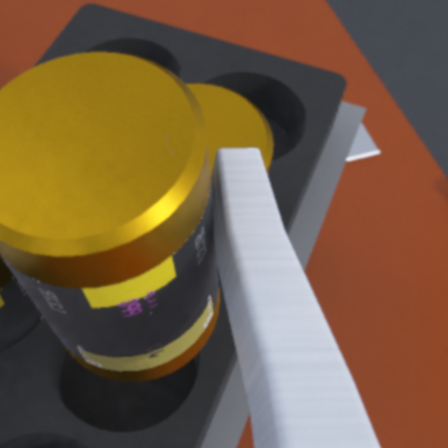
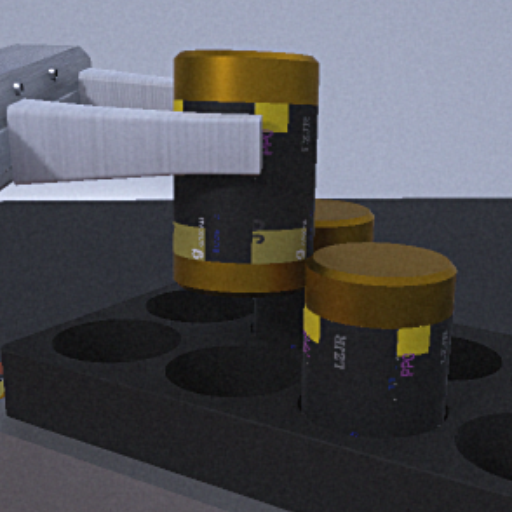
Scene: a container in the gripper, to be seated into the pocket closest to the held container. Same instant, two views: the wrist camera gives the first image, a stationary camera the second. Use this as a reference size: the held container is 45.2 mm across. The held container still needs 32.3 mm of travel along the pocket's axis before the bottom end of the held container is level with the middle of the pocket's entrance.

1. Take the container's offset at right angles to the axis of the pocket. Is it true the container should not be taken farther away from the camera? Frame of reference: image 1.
Yes
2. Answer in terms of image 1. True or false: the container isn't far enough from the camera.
False
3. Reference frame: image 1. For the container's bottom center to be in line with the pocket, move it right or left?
left
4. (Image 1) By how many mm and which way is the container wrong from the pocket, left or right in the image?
6.2 mm right
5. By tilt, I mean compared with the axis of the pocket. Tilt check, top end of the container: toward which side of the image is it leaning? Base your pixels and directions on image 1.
Left
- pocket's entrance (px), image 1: [123, 352]
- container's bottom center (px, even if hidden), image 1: [136, 300]
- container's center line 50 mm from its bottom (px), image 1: [101, 203]
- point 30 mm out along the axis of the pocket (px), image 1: [115, 316]
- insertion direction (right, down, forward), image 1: [0.07, 0.55, 0.83]
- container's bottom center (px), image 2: [243, 284]
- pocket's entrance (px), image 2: [234, 369]
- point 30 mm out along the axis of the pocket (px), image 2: [235, 286]
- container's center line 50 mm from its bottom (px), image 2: [245, 129]
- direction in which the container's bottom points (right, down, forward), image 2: [-0.03, 0.97, 0.22]
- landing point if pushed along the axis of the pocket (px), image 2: [242, 376]
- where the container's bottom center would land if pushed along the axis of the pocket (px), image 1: [141, 342]
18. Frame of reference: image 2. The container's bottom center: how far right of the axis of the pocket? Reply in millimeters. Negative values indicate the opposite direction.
2.6
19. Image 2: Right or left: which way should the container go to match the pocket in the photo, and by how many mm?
Left, 2.6 mm
